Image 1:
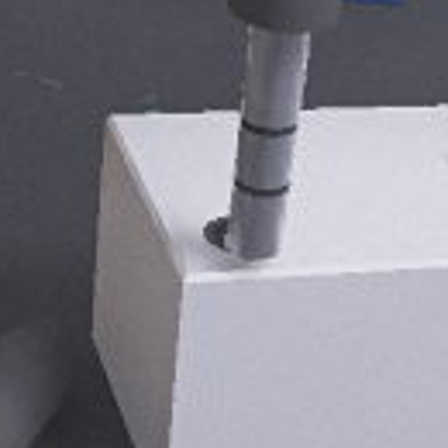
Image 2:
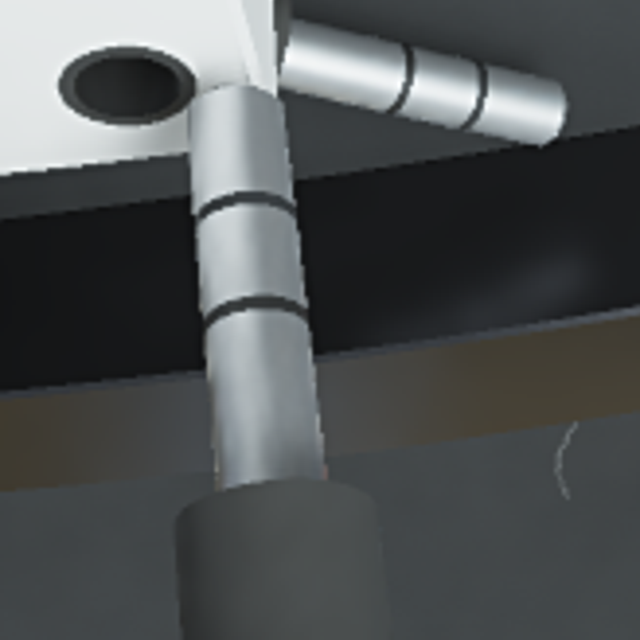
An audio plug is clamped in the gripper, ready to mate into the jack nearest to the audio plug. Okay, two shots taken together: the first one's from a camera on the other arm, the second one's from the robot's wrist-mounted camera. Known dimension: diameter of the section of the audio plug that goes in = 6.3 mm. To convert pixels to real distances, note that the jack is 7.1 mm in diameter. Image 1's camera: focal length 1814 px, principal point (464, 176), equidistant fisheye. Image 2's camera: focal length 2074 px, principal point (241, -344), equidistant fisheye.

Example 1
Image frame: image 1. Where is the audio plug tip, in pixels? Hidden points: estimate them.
(253, 251)

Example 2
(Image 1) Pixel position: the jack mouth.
(242, 234)

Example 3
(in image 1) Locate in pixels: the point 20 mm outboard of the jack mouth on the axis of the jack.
(259, 77)

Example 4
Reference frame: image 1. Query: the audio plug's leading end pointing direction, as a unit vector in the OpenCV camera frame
[-0.16, 0.86, 0.48]

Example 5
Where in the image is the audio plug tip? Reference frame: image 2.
(233, 102)

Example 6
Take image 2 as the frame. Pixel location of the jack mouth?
(127, 86)

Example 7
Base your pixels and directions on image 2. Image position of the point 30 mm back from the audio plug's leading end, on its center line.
(275, 520)

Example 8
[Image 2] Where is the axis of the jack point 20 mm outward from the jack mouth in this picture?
(128, 352)

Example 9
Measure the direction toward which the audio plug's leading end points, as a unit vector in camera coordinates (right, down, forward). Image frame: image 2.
[-0.08, -0.68, 0.73]

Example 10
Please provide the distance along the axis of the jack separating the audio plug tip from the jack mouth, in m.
0.0017 m

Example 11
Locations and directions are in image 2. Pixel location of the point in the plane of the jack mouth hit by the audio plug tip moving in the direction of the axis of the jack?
(232, 81)

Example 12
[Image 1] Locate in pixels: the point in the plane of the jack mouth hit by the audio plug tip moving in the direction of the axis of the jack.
(251, 264)

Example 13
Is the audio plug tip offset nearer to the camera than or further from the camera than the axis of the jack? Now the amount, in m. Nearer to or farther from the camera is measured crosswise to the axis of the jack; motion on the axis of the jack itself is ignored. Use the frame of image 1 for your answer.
Nearer, 0.0069 m

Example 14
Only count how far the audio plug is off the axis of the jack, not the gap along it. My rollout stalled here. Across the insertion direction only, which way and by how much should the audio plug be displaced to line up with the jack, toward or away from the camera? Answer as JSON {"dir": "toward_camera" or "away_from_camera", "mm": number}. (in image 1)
{"dir": "away_from_camera", "mm": 6.9}

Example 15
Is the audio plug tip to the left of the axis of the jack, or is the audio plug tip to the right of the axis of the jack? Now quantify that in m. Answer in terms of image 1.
Right, 0.0014 m

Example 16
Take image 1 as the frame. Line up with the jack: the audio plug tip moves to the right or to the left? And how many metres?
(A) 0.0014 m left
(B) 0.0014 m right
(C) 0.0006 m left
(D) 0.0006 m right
A

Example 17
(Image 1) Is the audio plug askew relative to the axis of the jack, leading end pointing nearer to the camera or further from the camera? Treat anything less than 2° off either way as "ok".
Further

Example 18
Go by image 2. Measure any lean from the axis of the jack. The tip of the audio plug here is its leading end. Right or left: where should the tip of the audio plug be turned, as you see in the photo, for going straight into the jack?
right

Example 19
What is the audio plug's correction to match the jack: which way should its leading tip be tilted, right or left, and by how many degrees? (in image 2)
Right, 3 degrees

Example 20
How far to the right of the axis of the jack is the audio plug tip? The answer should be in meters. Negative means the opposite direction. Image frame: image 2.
+0.0070
